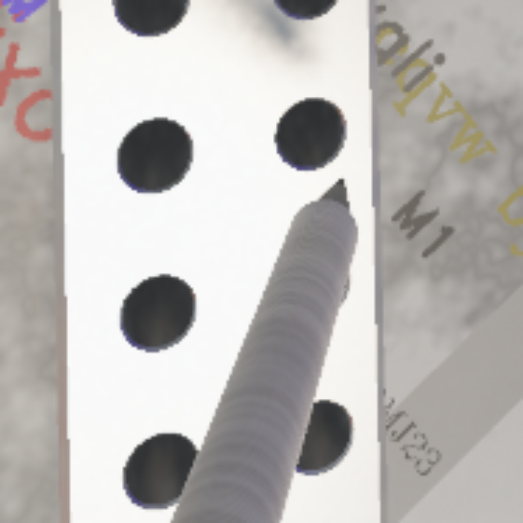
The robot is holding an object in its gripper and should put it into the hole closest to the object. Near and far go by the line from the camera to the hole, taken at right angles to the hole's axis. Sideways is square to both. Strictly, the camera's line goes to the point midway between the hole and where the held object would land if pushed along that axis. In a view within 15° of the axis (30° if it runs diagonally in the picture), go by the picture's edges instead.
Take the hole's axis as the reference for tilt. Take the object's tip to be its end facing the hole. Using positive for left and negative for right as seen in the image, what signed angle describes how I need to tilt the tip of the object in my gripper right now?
17°

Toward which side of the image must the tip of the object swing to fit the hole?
Left

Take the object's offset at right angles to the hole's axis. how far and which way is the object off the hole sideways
1.5 mm right
